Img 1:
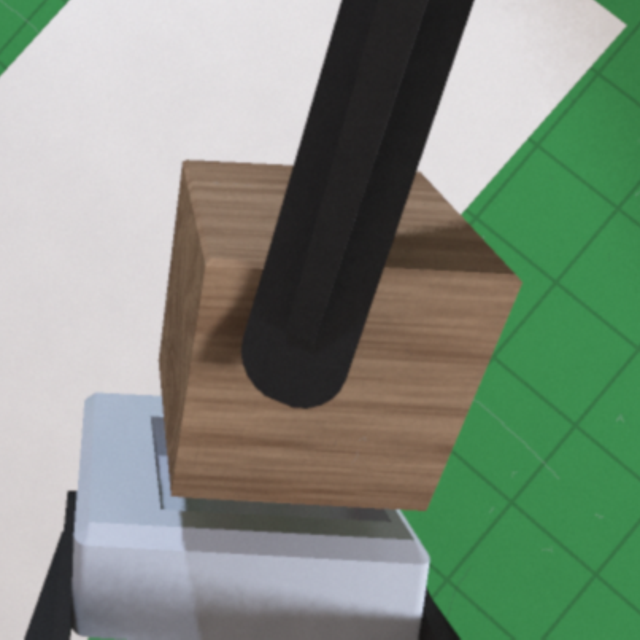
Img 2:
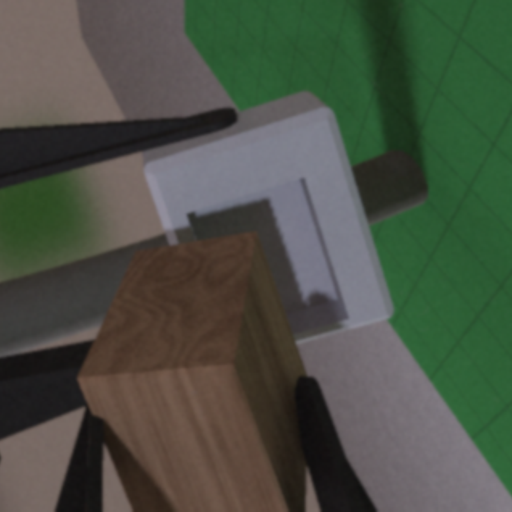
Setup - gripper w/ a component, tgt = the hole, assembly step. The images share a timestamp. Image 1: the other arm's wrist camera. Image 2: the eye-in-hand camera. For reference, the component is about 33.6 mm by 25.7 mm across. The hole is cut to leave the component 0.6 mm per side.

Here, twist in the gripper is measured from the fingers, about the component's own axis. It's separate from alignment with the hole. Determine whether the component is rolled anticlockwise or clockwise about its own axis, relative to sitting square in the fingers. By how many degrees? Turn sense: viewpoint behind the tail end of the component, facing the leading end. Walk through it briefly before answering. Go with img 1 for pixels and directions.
Across its leading end, its midline runs from (167, 423) to (384, 435)
Square in the fingers, that would run from (173, 389) to (391, 475)
So it's rolled about 26° anticlockwise
Answer: 26° anticlockwise
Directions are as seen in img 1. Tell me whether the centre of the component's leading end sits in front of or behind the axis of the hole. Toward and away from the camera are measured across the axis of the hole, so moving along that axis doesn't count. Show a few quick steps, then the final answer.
Img 1: leading end at (275, 429), hole at (256, 462)
Img 2: leading end at (221, 312), hole at (268, 266)
Let g be the gap along the axis, d the offset away from img 1's camera, and s the offset to the right in img 1
s ≈ 2.5 mm
In img 1 it looks 5.0 mm out along the axis: 0.85 g + 0.53 d - 0.01 s = 5.0
In img 2 it looks -12.5 mm across the axis (right is positive): 0.94 d - 0.35 s = -12.5
Solving: g = 13.6 mm, d = -12.4 mm
Answer: In front
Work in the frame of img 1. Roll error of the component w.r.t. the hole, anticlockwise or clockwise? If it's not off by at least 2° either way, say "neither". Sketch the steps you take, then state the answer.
Across its leading end, its midline runs from (167, 423) to (384, 435)
Matched to the hole, that would run from (167, 422) to (385, 437)
So it's rolled about 1° anticlockwise
Answer: neither
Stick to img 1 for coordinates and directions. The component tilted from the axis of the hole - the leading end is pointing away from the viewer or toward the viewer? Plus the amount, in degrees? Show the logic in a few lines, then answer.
If it were straight, the component would be seen about 61° from end-on
It's seen about 45° from end-on
Its tail end leans 61 - 45 = 16° toward the viewer, so its leading end points away from the viewer
Answer: 16° away
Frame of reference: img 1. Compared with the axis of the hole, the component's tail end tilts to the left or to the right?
Right
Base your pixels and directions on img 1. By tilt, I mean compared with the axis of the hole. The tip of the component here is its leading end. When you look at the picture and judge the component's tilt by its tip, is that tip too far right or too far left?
The tip is too far left.
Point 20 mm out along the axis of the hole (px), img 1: (266, 353)
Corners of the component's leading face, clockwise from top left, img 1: (161, 366), (357, 376), (418, 509), (174, 496)
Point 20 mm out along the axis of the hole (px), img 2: (290, 316)
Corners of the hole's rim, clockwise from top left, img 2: (185, 213), (304, 177), (349, 318), (233, 351)
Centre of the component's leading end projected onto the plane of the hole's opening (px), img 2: (212, 278)
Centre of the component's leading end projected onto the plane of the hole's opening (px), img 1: (268, 511)
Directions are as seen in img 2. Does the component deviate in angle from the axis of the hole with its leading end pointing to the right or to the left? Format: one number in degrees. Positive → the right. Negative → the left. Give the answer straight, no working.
17
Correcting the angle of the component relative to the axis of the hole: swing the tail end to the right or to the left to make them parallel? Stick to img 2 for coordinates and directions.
Right
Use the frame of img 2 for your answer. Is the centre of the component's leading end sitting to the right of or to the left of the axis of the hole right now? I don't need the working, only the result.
Left
